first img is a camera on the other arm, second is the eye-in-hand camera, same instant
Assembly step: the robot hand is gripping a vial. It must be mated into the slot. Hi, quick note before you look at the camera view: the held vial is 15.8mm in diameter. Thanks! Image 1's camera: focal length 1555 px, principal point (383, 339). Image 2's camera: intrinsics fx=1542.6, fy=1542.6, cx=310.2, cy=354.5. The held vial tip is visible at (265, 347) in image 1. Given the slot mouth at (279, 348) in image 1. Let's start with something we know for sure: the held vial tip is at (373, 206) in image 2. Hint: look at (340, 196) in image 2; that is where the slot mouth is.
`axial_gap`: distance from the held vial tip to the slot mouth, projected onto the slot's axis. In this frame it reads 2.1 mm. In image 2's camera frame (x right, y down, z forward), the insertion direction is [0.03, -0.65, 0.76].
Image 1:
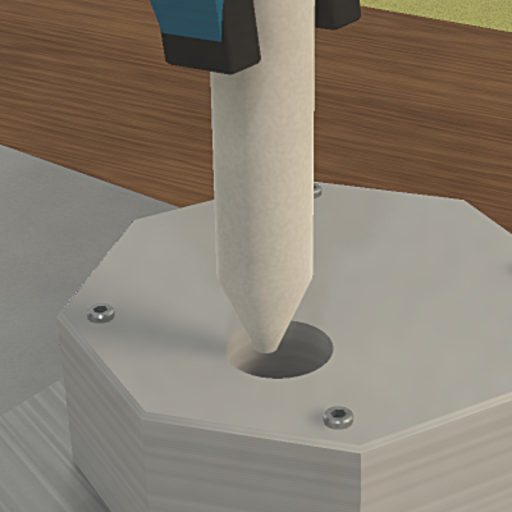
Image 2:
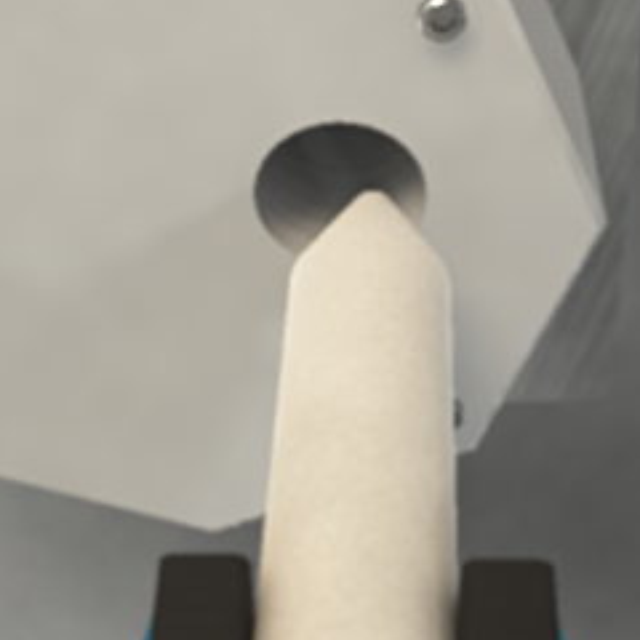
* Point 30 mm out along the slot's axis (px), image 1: (275, 192)
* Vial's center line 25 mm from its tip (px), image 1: (264, 214)
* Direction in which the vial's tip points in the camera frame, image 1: [-0.03, 0.85, 0.52]
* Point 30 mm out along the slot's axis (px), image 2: (334, 383)
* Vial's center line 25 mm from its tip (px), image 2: (367, 362)
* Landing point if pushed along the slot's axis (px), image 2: (373, 195)
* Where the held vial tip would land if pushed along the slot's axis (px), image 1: (266, 357)

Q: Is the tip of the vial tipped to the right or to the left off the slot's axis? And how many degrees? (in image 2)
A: 1.3° right

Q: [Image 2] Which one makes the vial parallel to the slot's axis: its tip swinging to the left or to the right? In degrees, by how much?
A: 1.3° left

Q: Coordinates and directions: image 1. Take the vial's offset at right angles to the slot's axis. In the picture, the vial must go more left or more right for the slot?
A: More right

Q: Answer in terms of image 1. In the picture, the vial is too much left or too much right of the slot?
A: Too much left
